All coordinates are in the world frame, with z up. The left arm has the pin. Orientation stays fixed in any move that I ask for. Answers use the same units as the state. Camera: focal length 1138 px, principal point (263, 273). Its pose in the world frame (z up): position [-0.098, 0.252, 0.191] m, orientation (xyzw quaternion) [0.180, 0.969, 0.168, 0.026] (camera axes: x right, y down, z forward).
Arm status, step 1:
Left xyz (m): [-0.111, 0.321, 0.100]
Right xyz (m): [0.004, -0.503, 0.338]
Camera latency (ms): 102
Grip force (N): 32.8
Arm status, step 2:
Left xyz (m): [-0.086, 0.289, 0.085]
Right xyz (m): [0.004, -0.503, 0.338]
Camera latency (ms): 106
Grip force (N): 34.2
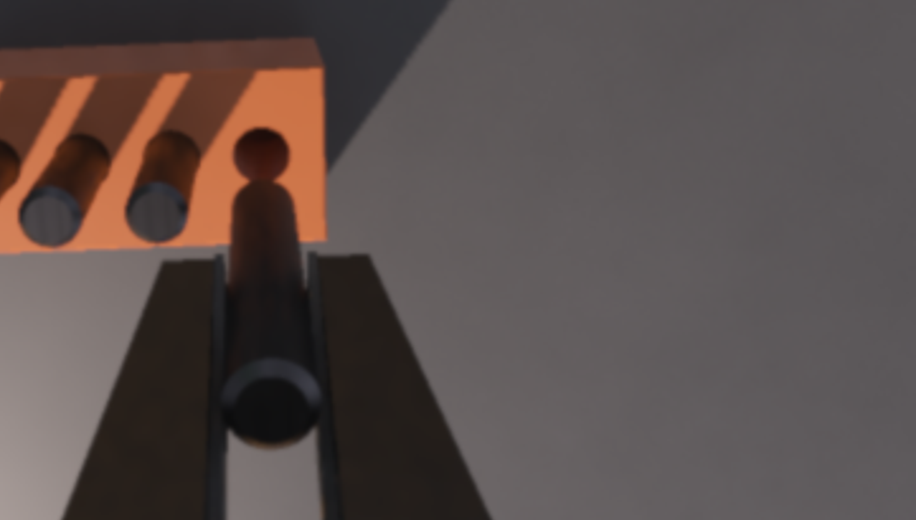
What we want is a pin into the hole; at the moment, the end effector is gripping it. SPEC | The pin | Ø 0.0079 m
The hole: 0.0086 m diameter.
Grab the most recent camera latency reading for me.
106 ms
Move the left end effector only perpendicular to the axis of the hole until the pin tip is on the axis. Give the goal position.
[-0.086, 0.289, 0.085]
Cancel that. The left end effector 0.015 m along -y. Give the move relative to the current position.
[0.000, -0.015, 0.000]
